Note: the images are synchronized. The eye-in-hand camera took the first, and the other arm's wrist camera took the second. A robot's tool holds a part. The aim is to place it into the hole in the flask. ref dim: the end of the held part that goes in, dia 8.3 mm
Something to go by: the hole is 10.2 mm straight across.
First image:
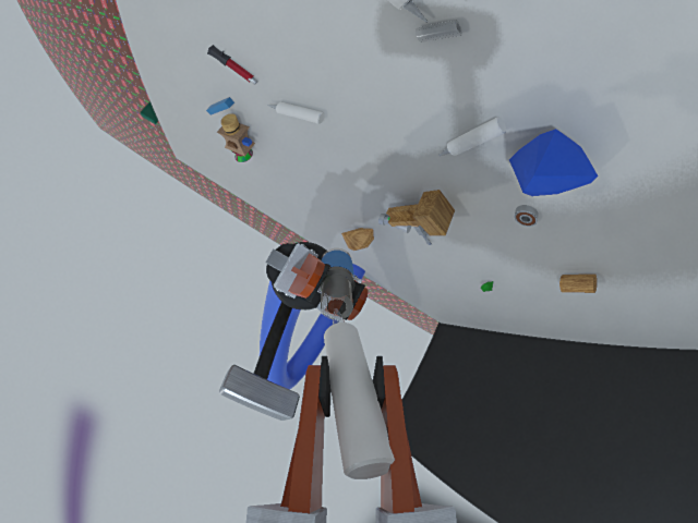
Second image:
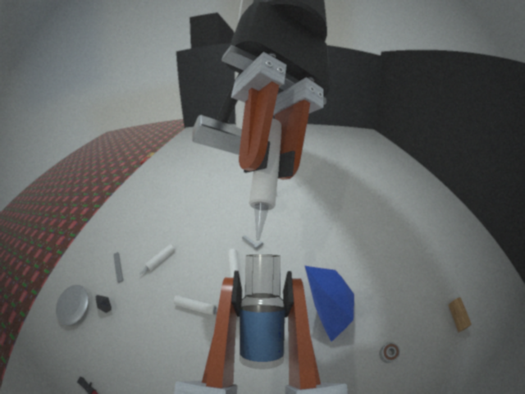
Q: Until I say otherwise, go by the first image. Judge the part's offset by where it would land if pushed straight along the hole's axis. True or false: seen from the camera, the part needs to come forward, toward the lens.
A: False

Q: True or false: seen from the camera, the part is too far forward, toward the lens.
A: True

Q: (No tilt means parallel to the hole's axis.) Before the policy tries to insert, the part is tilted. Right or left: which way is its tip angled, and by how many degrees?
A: Left, 7 degrees

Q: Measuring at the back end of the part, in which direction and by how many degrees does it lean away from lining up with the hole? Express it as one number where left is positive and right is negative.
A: -7°

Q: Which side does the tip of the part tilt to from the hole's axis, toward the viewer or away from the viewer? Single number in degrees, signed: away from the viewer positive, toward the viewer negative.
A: 0
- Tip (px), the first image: (335,309)
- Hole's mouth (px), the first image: (336,307)
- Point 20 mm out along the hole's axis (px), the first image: (336,332)
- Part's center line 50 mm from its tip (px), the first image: (352,391)
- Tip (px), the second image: (257,240)
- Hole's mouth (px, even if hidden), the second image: (263,255)
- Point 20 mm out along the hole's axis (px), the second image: (263,216)
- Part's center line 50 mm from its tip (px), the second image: (267,159)
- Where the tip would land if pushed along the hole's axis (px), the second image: (257,256)
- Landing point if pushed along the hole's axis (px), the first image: (335,300)

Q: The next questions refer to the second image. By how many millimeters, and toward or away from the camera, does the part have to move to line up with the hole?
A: 4 mm toward the camera.

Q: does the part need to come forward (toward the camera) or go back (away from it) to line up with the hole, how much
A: forward, 4 mm
